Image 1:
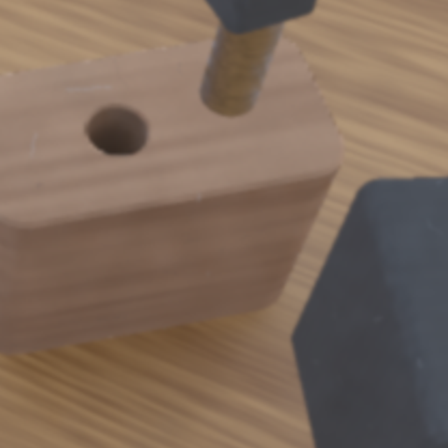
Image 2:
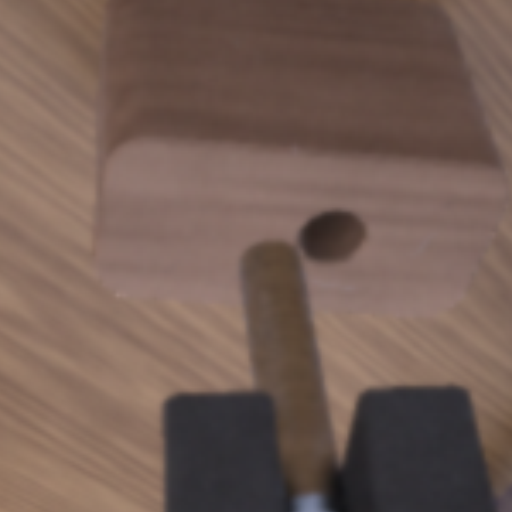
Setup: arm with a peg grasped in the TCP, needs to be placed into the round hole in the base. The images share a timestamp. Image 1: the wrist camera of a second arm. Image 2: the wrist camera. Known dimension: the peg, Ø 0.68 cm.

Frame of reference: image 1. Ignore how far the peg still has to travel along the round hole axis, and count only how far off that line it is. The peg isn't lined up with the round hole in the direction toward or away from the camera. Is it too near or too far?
Too near

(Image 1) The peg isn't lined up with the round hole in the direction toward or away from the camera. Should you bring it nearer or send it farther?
Farther

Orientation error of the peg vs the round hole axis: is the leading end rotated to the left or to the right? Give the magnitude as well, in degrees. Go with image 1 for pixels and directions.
0.7° left
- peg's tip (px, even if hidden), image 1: (226, 98)
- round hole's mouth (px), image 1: (117, 130)
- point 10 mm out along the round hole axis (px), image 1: (127, 81)
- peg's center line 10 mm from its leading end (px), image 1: (244, 46)
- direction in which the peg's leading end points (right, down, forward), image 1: [0.03, 0.51, 0.86]
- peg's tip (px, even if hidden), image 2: (269, 258)
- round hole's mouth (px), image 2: (332, 238)
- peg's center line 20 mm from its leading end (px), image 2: (290, 394)
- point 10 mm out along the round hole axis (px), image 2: (343, 296)
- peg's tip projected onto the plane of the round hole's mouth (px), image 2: (259, 188)
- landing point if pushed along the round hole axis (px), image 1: (208, 156)
